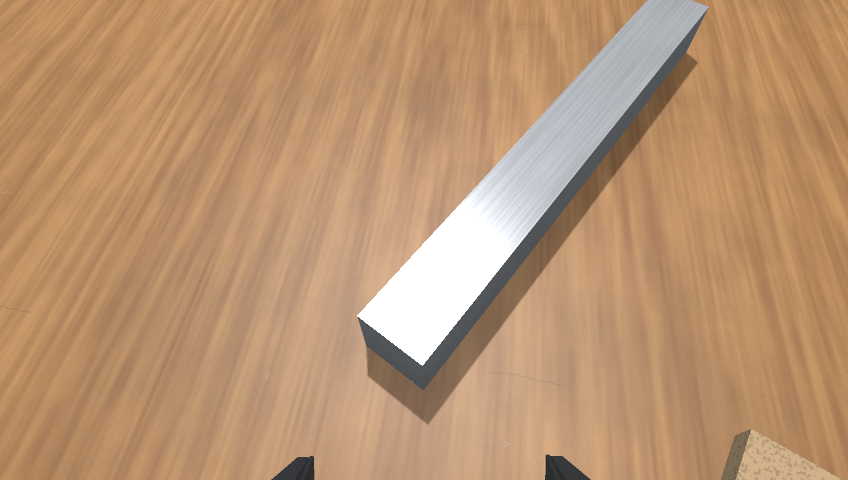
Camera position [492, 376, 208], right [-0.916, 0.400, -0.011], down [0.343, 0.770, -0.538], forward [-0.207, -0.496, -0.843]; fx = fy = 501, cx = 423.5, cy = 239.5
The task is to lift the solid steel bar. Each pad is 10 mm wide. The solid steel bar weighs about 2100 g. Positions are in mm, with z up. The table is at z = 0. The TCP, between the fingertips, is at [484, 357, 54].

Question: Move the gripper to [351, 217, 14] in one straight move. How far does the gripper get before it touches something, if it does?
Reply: About 96 mm

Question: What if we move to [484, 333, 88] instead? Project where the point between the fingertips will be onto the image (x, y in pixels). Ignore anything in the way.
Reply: [390, 354]

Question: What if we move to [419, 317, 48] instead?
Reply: [550, 282]
